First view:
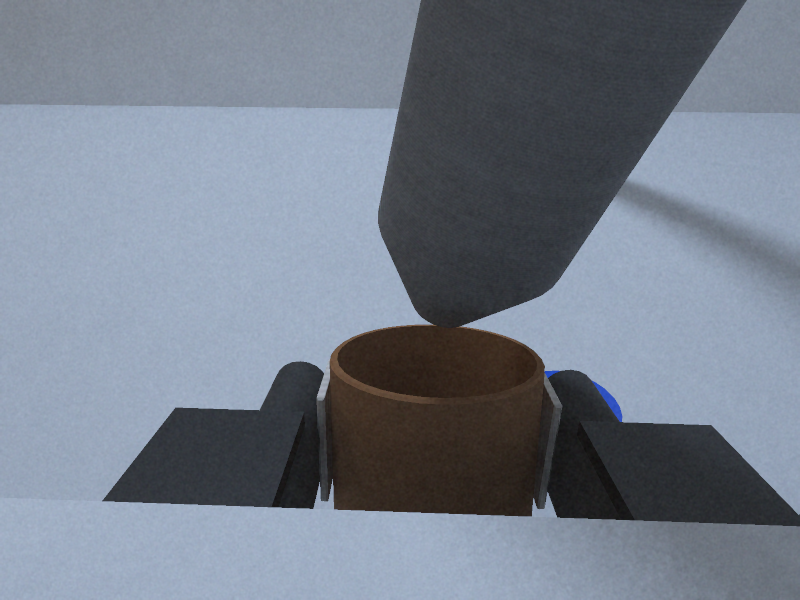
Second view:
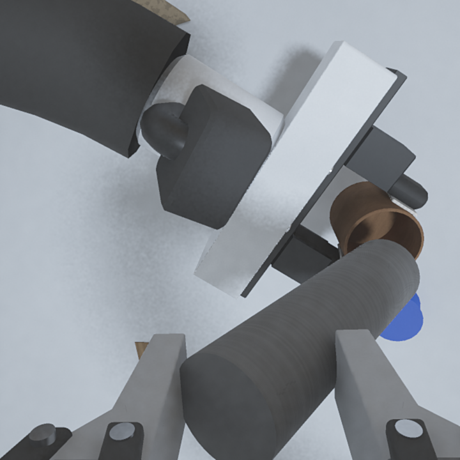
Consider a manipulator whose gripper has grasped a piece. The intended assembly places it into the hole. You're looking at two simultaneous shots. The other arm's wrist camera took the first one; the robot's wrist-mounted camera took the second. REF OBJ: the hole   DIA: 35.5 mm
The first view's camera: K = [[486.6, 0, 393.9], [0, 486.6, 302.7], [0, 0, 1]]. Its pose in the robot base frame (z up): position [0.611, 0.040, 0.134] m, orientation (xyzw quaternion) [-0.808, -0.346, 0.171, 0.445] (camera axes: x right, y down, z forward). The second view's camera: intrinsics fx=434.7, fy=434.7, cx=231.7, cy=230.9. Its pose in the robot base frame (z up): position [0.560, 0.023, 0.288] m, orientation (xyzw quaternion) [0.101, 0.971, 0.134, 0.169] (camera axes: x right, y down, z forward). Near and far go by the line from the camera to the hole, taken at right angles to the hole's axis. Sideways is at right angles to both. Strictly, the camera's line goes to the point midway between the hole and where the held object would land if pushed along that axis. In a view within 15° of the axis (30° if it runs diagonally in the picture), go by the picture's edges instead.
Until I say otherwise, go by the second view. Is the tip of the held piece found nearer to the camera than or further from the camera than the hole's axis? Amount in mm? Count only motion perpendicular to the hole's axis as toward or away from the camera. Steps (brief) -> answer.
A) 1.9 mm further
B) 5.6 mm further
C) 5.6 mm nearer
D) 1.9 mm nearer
The second view: tip at (396, 261), hole at (384, 245)
The first view: tip at (443, 300), hole at (435, 354)
Let g be the gap along the axis, d the offset away from the second view's camera, and s the offset to the right in the second view
s ≈ 0.7 mm
In the second view it looks 9.4 mm out along the axis: 0.54 g + 0.84 d = 9.4
In the first view it looks 10.1 mm out along the axis: 0.94 g + 0.33 d + 0.12 s = 10.1
Solving: g = 8.7 mm, d = 5.6 mm
So: B
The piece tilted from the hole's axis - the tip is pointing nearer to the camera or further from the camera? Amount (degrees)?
further, 30°
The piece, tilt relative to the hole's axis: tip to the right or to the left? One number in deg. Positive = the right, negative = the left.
24
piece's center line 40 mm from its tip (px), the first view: (525, 101)
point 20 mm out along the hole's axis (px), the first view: (438, 244)
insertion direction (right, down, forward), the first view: [-0.01, 0.97, 0.25]
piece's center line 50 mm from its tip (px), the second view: (354, 297)
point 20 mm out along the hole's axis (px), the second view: (397, 266)
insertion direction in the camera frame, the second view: [0.01, -0.44, 0.90]
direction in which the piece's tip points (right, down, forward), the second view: [0.61, -0.23, 0.76]
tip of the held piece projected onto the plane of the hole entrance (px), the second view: (390, 252)
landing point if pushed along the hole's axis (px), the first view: (441, 345)
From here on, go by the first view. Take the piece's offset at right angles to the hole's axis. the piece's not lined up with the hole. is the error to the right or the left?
to the right
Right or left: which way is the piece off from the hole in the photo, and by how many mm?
Right, 1.1 mm
